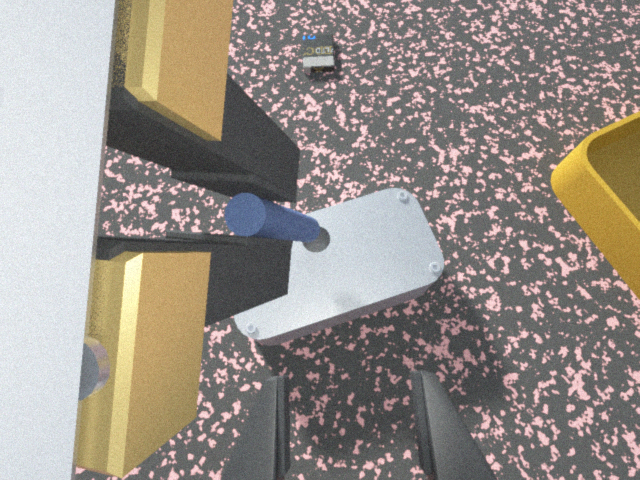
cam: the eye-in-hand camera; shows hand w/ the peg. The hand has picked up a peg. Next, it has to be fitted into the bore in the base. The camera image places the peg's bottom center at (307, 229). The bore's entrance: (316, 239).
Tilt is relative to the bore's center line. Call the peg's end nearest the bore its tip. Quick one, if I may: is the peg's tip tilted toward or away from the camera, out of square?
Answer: Away

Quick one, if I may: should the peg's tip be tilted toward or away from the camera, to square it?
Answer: Toward

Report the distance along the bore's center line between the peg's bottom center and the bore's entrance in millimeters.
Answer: 15 mm

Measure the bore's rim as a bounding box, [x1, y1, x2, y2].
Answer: [301, 225, 330, 252]

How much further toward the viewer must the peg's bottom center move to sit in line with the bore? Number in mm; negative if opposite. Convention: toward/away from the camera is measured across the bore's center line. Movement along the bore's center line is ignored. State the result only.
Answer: -1

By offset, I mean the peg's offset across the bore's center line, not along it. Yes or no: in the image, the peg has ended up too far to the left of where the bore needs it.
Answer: Yes

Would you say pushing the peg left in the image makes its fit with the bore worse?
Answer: Yes

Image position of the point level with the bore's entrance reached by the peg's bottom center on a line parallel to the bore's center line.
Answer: (309, 242)

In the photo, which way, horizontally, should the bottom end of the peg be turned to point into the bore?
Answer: Left

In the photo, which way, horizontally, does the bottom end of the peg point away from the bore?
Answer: Right

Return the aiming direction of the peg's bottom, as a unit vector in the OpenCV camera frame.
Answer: [0.20, 0.03, 0.98]

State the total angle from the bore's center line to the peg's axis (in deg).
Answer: 21
